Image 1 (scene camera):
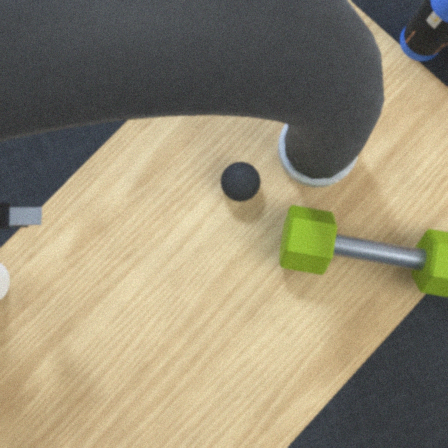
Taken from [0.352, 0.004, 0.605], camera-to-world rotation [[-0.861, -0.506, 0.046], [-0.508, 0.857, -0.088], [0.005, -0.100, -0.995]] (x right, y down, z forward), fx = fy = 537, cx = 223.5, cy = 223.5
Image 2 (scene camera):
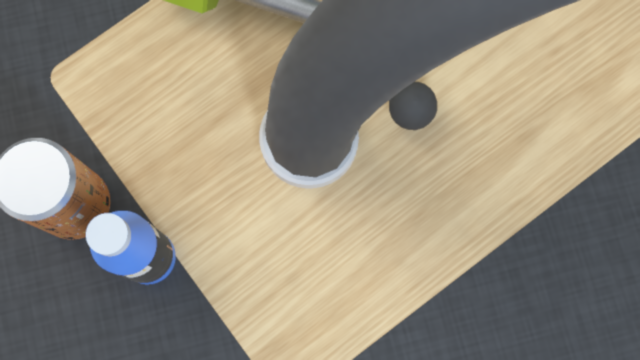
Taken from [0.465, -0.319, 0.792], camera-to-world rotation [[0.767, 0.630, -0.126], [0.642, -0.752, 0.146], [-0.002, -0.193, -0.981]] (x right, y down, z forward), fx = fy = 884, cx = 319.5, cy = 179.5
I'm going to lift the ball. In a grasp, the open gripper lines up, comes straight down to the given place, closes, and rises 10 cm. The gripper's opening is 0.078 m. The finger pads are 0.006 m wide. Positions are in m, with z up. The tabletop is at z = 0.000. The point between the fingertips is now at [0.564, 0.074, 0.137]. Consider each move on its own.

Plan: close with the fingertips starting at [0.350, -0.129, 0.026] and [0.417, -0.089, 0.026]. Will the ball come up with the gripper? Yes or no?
Yes

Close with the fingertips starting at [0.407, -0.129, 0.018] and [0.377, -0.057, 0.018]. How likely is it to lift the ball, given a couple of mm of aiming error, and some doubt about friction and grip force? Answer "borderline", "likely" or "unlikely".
likely
